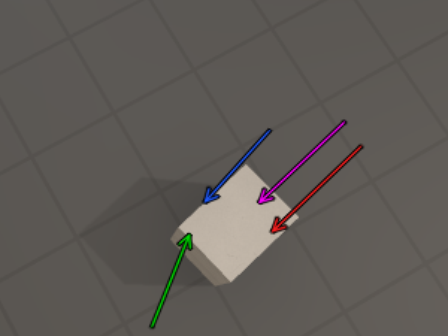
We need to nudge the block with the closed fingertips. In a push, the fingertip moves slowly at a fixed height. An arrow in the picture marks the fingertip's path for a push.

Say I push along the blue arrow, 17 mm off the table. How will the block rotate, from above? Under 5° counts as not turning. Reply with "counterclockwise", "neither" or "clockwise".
counterclockwise
